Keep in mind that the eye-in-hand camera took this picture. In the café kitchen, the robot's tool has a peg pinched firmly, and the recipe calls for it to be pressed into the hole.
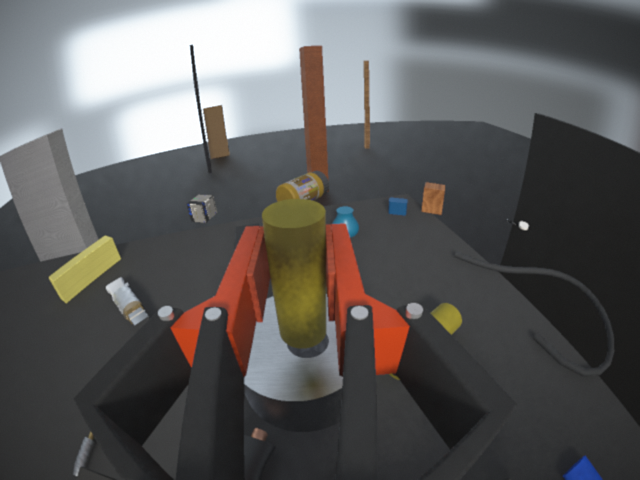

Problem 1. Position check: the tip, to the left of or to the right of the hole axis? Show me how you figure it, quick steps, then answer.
Tip at [303, 330], hole at [307, 341]
Gap along the axis ≈ 22.9 mm
Pushed straight in, it lands at [306, 355]
Its miss has a component of 3.0 px to the left
Scale that way ≈ 1.72 px/mm
Offset = 3.0 / 1.72 = 1.7 mm
Final answer: left
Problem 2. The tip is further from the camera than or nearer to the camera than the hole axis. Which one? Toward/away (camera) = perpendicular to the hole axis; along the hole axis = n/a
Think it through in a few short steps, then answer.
Tip at [303, 330], hole at [307, 341]
Gap along the axis ≈ 22.9 mm
Pushed straight in, it lands at [306, 355]
Its miss has a component of 14.2 px nearer to the camera
Scale that way ≈ 1.33 px/mm
Offset = 14.2 / 1.33 = 10.7 mm
Final answer: nearer
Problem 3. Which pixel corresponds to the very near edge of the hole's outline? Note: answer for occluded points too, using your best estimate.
[310, 358]
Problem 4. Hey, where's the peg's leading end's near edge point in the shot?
[305, 348]
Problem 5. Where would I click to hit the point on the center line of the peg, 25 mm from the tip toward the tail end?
[299, 295]
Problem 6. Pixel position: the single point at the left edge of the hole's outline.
[286, 343]
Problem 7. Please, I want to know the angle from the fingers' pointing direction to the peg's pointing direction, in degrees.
90
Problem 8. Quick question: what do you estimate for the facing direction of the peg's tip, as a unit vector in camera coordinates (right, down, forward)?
[0.02, 0.84, 0.54]
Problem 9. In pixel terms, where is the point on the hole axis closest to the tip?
[304, 315]
